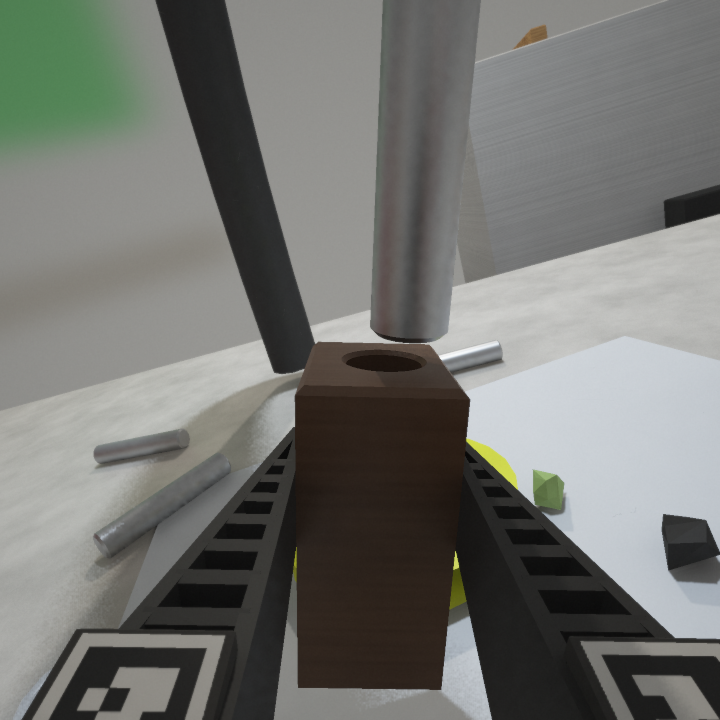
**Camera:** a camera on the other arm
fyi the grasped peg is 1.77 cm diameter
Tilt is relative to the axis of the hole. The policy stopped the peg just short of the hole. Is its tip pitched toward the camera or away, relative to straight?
Its tip is pitched away from the camera.
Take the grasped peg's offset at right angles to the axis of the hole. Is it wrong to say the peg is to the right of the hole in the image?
No
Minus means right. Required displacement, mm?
5 mm
